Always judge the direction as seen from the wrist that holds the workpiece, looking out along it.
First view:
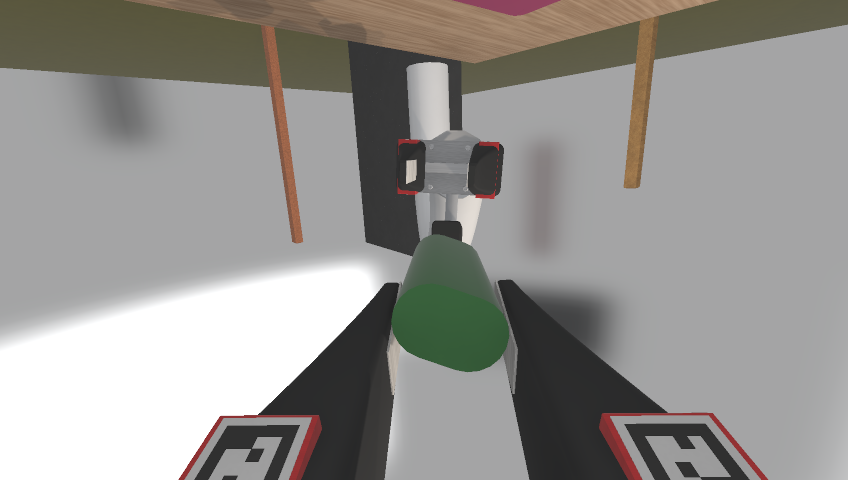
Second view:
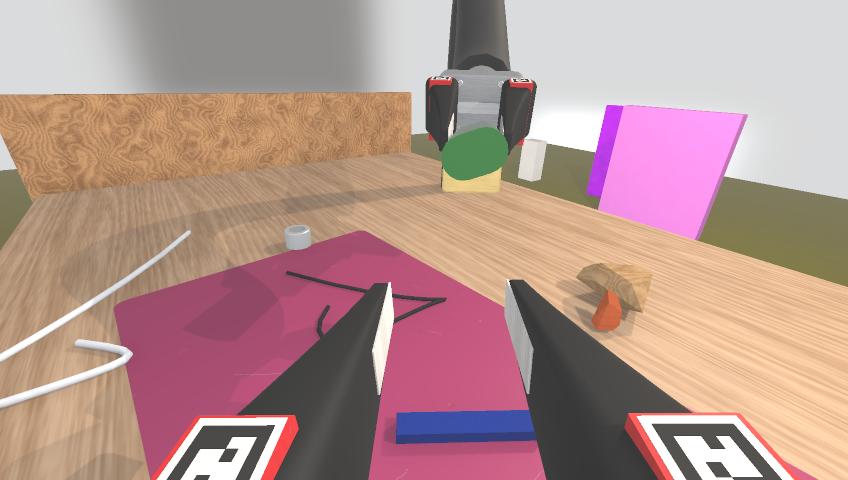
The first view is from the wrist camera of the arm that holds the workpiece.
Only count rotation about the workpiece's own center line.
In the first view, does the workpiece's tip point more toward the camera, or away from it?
away
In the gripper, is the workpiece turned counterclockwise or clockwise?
clockwise
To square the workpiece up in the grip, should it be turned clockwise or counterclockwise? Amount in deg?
counterclockwise, 21°
